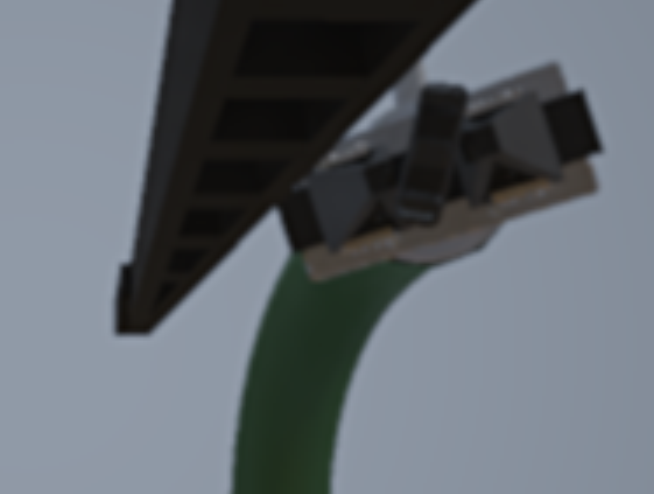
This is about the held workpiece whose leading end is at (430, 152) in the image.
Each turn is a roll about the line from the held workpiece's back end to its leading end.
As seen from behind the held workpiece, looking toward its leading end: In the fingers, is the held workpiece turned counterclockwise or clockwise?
Counterclockwise
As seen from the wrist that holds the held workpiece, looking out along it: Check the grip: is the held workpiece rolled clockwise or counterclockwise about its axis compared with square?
Counterclockwise
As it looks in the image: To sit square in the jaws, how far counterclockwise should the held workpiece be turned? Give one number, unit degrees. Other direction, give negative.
29
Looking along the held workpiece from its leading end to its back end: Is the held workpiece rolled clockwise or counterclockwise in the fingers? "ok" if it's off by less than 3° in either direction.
Clockwise
